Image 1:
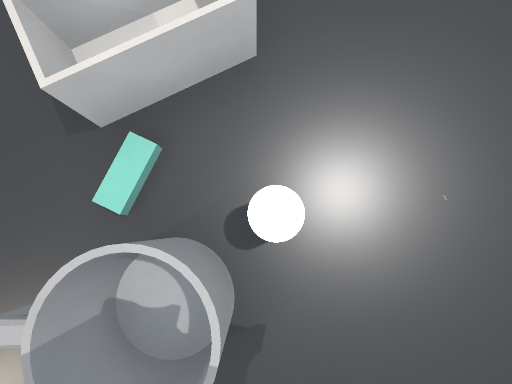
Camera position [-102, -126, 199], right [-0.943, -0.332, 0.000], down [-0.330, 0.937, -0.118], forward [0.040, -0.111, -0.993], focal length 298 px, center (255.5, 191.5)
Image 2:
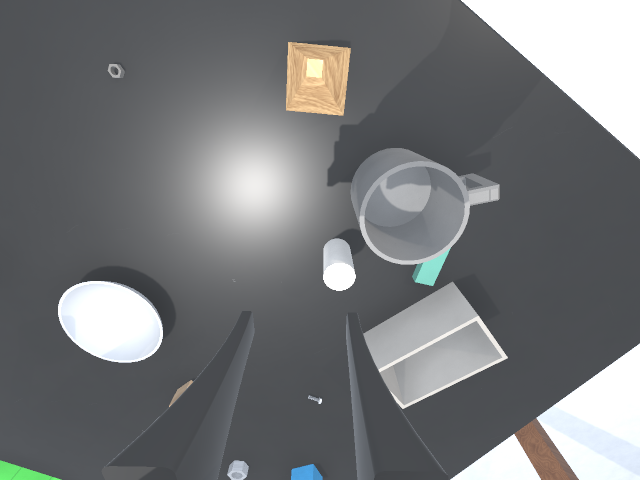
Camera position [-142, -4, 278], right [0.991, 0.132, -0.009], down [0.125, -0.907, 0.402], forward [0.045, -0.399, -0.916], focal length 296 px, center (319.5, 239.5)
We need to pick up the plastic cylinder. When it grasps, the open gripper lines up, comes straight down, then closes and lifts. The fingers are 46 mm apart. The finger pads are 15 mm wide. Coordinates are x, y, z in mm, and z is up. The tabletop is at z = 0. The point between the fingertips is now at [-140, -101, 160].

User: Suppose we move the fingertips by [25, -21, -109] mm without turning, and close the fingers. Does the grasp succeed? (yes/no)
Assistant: no
